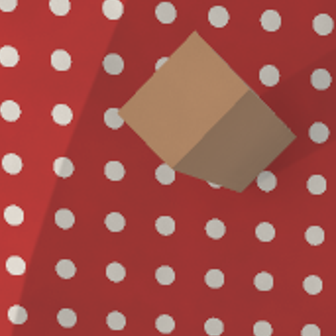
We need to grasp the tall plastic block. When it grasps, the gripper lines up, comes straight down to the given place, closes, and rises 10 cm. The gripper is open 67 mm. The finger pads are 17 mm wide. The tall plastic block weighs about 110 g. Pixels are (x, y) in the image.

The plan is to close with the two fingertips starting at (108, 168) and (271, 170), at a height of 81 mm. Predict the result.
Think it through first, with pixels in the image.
Way in: clear.
The fingers overlap it by 15 mm from their tips.
They meet a corner or a slope.
That's too steep for friction to hold.
Answer: It slips out as the fingers close.
